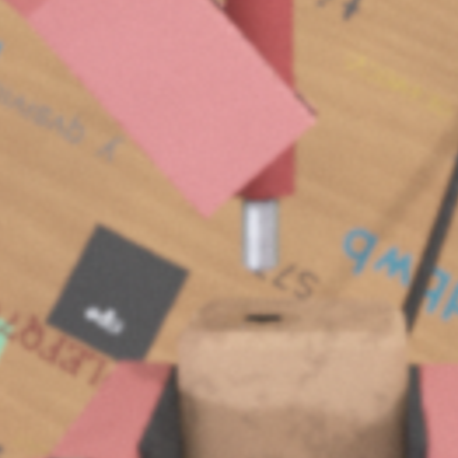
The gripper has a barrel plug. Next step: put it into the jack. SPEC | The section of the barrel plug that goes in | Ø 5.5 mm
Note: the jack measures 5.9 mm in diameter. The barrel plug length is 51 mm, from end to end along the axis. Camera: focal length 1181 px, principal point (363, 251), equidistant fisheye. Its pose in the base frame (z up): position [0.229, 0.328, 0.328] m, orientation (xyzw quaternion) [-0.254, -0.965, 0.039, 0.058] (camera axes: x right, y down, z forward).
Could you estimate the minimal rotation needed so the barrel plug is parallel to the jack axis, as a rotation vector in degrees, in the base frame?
[0, 0, 0]
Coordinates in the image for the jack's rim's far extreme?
(263, 314)
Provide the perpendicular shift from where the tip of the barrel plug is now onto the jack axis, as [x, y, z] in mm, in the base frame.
[-0.2, 0.1, 0.0]
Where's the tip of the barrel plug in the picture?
(260, 269)
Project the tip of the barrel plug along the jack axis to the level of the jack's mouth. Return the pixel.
(261, 318)
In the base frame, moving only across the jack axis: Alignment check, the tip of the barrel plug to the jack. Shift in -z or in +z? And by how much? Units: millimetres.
Can't tell exactly from this view: somewhere between 9.0 mm -z and 2.0 mm +z. A closer look or another angle would help.
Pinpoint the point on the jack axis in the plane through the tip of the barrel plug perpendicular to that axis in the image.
(262, 269)
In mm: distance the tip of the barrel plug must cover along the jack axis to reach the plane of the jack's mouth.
7.3 mm
